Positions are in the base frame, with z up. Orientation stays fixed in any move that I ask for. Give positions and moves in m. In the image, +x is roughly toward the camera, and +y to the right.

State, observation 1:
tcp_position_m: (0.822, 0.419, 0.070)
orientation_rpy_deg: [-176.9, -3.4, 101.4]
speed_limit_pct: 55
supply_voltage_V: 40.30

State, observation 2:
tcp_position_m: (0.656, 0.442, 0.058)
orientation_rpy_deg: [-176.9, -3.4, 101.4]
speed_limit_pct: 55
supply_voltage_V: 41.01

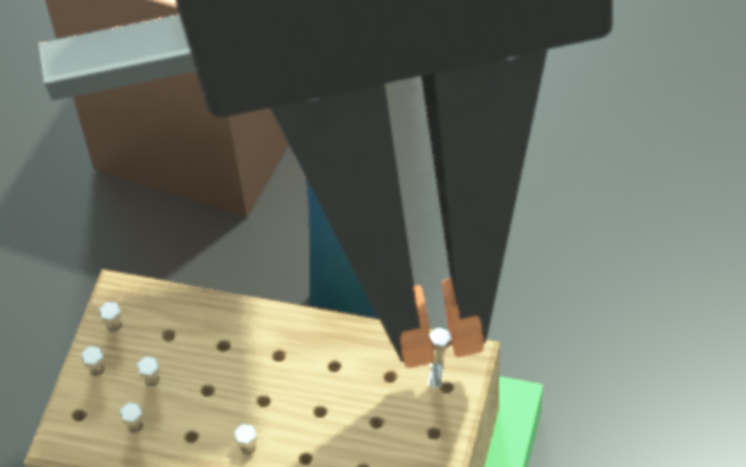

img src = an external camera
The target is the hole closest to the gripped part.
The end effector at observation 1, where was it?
(0.822, 0.419, 0.070)
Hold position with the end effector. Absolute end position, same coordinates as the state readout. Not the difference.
(0.656, 0.442, 0.058)
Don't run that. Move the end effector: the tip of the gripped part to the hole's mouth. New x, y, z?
(0.656, 0.445, 0.056)
